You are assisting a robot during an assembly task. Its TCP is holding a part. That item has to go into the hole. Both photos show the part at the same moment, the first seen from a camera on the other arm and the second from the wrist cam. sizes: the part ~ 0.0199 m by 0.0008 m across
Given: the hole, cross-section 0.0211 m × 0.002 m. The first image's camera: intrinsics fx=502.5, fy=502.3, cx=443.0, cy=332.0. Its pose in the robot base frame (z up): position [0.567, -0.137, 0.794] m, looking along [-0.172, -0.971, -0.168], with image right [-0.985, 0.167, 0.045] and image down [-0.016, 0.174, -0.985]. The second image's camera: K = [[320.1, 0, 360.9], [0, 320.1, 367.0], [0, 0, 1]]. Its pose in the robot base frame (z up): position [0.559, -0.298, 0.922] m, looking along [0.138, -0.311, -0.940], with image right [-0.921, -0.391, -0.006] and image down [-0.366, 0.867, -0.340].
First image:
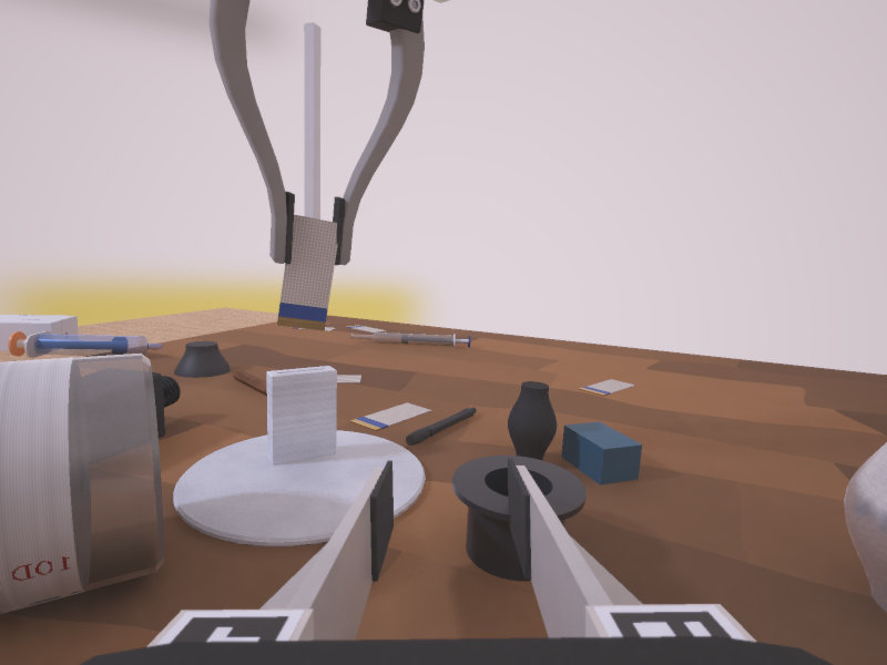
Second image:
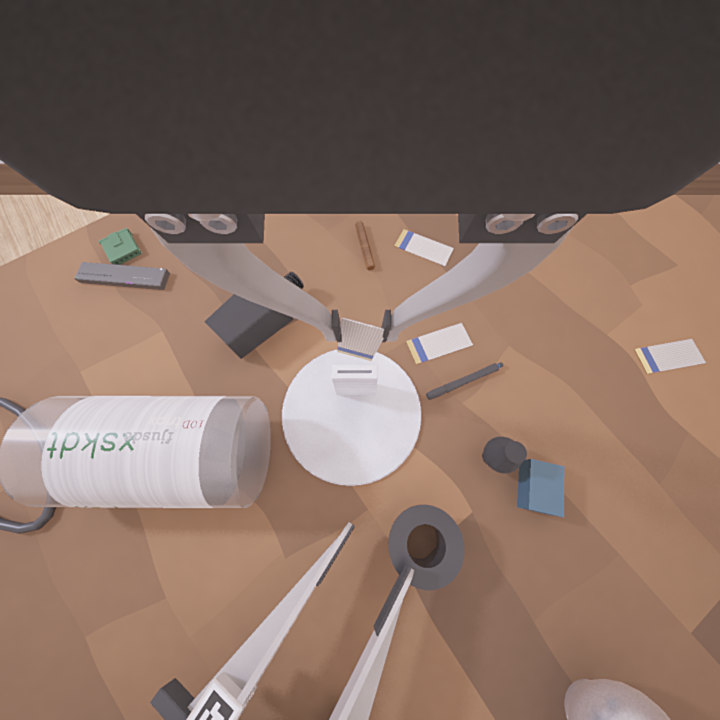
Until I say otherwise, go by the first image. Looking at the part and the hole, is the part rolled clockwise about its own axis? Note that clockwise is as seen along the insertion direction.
Yes
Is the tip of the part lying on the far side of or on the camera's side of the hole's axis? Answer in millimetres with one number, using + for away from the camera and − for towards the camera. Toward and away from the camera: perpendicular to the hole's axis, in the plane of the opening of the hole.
3
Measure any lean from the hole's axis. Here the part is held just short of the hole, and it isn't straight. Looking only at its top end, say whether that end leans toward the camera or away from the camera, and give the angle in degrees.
Toward the camera, 3°
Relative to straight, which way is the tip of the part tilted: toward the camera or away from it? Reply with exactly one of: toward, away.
away
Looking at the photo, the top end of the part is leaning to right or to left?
right
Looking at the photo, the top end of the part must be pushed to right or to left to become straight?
left
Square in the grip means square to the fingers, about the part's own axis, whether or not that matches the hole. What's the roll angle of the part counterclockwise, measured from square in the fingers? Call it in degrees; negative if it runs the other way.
-14
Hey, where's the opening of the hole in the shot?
(302, 370)
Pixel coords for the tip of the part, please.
(301, 328)
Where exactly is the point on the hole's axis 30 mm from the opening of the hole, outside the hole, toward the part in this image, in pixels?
(302, 301)
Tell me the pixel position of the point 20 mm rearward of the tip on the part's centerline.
(307, 282)
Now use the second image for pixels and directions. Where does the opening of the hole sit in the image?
(354, 371)
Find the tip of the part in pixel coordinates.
(354, 356)
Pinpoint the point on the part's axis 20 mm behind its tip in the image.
(358, 344)
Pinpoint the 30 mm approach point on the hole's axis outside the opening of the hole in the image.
(353, 352)
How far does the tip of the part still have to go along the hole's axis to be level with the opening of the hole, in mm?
18 mm
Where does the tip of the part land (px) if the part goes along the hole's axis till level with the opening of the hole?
(355, 367)
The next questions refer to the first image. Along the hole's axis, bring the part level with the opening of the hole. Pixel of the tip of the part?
(301, 368)
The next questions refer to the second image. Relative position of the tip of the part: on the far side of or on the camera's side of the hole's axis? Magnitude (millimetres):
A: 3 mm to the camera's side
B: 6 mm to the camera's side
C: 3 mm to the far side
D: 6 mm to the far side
C
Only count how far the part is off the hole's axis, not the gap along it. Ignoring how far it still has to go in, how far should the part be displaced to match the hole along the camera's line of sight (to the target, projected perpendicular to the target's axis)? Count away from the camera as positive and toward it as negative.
-3 mm
